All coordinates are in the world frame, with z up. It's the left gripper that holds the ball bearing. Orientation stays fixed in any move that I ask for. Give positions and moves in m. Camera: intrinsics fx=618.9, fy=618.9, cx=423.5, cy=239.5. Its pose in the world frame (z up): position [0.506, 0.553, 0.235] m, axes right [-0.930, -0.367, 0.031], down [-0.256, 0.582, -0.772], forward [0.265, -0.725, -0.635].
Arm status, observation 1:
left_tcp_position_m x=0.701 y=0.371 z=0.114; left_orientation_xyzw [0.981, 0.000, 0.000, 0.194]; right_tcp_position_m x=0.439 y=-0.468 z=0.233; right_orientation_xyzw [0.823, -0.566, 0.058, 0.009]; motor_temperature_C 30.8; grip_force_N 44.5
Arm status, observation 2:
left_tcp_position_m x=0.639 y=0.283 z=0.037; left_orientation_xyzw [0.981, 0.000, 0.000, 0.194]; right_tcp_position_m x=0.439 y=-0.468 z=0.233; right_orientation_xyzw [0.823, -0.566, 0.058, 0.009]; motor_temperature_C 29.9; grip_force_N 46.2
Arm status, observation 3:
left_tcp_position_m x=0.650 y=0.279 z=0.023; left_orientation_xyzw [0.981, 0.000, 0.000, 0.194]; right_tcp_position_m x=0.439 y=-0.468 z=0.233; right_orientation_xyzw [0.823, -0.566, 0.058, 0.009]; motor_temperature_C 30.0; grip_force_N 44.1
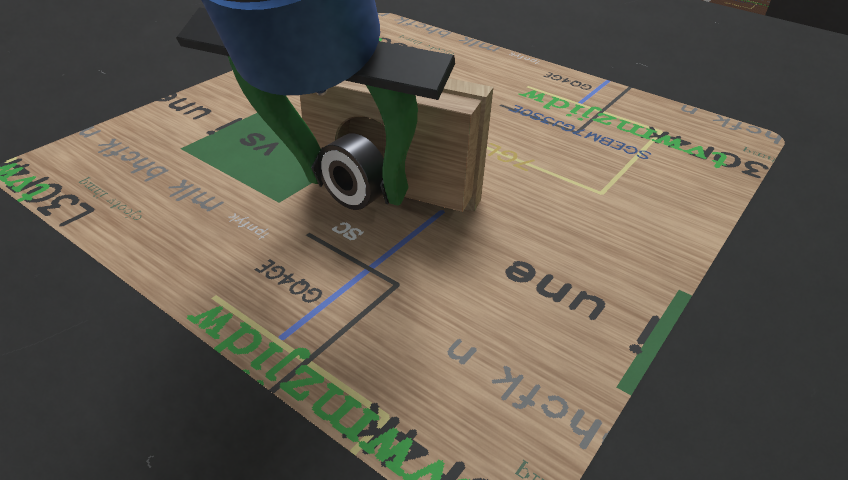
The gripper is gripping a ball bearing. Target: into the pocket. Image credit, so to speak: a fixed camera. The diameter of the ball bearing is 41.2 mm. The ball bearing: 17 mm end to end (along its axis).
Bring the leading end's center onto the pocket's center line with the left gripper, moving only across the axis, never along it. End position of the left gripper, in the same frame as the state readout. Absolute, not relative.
x=0.653 y=0.279 z=0.026
